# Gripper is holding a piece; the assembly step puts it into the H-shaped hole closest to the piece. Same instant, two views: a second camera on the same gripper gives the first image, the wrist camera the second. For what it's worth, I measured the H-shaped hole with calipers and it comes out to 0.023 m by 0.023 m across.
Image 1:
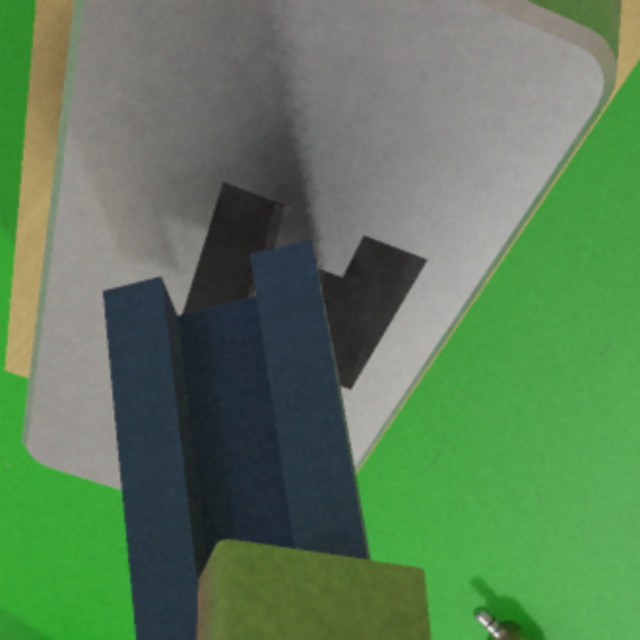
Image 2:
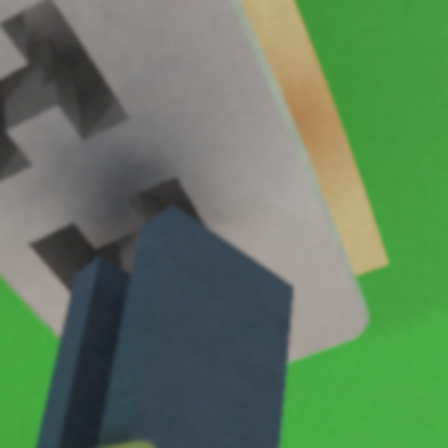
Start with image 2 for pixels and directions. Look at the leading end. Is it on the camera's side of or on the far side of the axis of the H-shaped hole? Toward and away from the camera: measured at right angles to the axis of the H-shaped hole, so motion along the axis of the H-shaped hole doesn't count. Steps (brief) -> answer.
Image 2: leading end at (182, 278), H-shaped hole at (135, 259)
Image 1: leading end at (228, 332), H-shaped hole at (293, 297)
Let g be the gap along the axis, d the offset away from image 2's camera, and s the offset to the right in image 2
s ≈ 5.9 mm
In image 2 it looks 3.9 mm out along the axis: 0.7 g + 0.71 d - 0.02 s = 3.9
In image 1 it looks 5.1 mm out along the axis: 0.72 g - 0.63 d - 0.29 s = 5.1
Solving: g = 7.7 mm, d = -2.0 mm
Final answer: Camera's side
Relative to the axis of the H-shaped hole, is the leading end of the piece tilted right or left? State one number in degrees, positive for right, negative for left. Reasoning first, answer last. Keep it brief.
Leading end at (182, 278)
20 mm back along its center line: (162, 402)
If it were straight, that would be at (209, 391)
The difference has a component of 47.7 px left
At about 7.9 px/mm, that's 47.7 / 7.9 = 6.0 mm
Its tail end leans asin(6.0 / 20) = 17° that way, so its leading end points right
Final answer: +17
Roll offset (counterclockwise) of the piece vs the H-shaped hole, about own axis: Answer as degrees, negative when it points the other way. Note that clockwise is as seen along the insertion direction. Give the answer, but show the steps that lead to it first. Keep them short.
Across its leading end, its midline runs from (120, 241) to (239, 314)
Matched to the H-shaped hole, that would run from (150, 229) to (210, 322)
So it's rolled about 27° counterclockwise
Final answer: +27
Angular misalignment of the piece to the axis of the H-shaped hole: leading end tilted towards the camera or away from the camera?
Towards
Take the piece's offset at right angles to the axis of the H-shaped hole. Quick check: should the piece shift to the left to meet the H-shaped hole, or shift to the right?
It should shift to the left.
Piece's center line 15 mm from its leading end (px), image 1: (245, 449)
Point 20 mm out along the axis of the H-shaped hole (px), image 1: (263, 437)
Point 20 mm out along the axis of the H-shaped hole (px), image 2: (156, 363)
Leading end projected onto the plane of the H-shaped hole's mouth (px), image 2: (173, 241)
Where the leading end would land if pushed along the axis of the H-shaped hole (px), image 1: (241, 280)
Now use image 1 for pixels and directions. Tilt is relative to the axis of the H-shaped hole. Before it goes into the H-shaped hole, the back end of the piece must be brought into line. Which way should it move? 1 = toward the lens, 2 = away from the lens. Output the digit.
1
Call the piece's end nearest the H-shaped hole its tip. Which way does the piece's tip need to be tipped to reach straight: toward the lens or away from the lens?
Away from the lens, by 2°.
